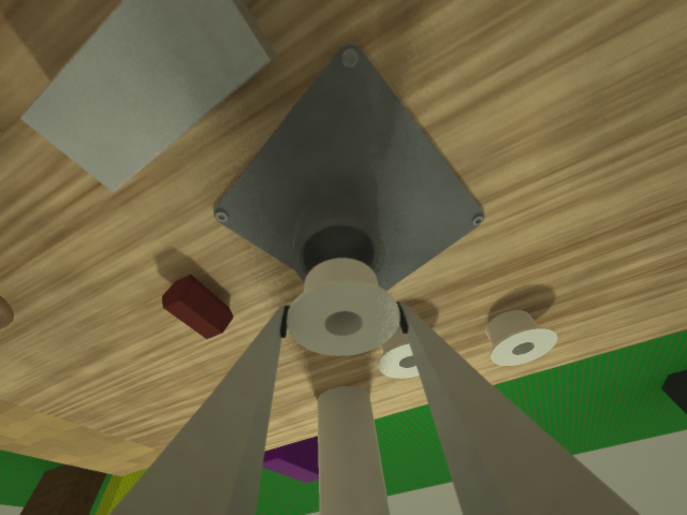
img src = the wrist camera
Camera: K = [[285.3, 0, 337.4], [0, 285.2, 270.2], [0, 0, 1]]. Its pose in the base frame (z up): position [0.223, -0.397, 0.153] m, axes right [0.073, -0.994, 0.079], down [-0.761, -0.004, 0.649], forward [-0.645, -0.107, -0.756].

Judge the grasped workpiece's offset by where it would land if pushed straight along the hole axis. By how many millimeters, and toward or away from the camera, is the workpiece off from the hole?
9.0 mm away from the camera.
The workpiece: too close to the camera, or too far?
Too far
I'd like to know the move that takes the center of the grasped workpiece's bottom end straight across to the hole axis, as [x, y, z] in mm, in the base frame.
[9.0, 0.6, 0.0]
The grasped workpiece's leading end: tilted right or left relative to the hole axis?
Right
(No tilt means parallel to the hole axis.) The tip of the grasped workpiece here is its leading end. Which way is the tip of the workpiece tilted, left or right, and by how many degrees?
Right, 2.0 degrees
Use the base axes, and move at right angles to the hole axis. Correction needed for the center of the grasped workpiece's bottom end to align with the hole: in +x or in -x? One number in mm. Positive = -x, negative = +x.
-9.0
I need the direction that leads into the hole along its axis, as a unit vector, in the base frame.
[0.00, 0.00, -1.00]
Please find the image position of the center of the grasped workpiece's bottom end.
(340, 286)
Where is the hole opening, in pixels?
(339, 258)
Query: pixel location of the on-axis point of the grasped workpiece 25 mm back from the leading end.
(343, 323)
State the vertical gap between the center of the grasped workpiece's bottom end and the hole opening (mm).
13.0 mm
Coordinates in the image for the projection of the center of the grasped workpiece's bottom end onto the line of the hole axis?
(341, 274)
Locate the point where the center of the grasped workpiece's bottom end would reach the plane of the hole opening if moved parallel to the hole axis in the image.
(338, 271)
